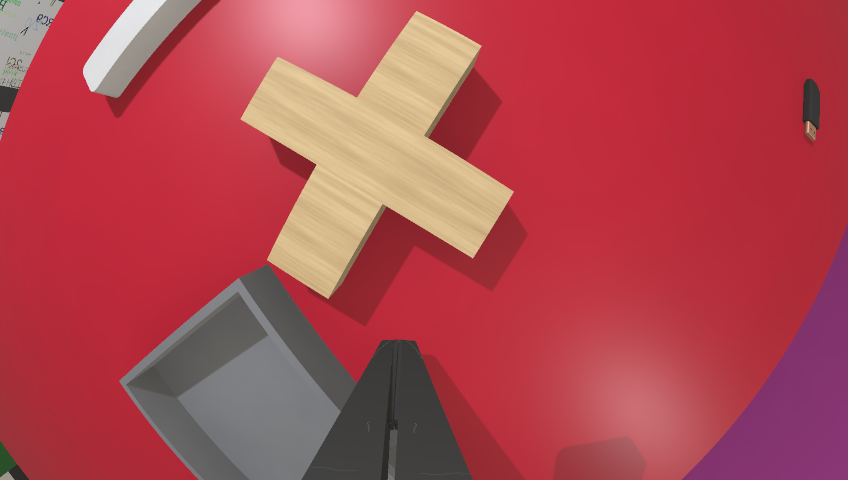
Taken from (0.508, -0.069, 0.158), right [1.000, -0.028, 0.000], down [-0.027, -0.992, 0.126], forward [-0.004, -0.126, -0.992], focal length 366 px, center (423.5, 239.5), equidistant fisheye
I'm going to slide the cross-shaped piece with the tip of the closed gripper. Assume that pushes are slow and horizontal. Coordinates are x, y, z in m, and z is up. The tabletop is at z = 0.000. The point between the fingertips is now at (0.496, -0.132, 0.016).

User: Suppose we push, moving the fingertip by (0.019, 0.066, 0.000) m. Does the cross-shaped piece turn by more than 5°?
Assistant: Yes.

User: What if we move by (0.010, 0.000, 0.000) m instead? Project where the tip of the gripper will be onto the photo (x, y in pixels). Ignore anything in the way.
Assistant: (423, 345)

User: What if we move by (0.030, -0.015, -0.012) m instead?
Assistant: (466, 362)

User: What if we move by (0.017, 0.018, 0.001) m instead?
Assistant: (438, 305)
